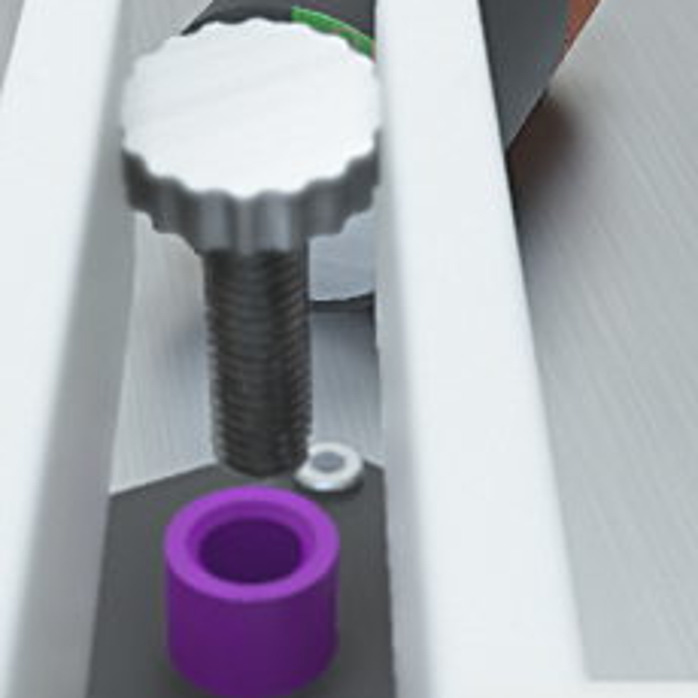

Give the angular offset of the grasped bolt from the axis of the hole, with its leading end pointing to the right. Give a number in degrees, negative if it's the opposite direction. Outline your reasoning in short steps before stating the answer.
Leading end at (262, 447)
20 mm back along its center line: (253, 178)
If it were straight, that would be at (260, 138)
The difference has a component of 7.6 px to the left
At about 18.52 px/mm, that's 7.6 / 18.52 = 0.4 mm
Its top leans asin(0.4 / 20) = 1° that way, so its leading end points to the right
Answer: 1
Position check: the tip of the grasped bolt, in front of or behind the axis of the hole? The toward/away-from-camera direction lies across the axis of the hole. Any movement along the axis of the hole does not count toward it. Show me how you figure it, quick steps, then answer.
Leading end at (262, 447), hole at (251, 541)
Gap along the axis ≈ 9.0 mm
Pushed straight in, it lands at (263, 576)
Its miss has a component of 35.1 px toward the viewer
Scale that way ≈ 11.11 px/mm
Offset = 35.1 / 11.11 = 3.2 mm
Answer: in front
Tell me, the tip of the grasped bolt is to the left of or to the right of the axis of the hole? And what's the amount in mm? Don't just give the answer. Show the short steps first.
Leading end at (262, 447), hole at (251, 541)
Gap along the axis ≈ 9.0 mm
Pushed straight in, it lands at (263, 576)
Its miss has a component of 11.5 px to the right
Scale that way ≈ 16.83 px/mm
Offset = 11.5 / 16.83 = 0.7 mm
Answer: 0.7 mm right
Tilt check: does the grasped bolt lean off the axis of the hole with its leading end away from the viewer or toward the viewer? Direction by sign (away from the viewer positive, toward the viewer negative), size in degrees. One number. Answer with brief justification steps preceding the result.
If it were straight, the grasped bolt would be seen about 54° from end-on
It's seen about 43° from end-on
Its top leans 54 - 43 = 11° toward the viewer, so its leading end points away from the viewer
Answer: 11
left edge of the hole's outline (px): (197, 542)
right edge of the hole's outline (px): (305, 541)
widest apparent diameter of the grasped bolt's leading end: 100 px
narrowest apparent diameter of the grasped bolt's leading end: 76 px
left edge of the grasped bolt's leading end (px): (211, 448)
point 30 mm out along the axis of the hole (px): (247, 95)
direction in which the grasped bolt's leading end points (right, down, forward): [0.02, 0.87, 0.50]
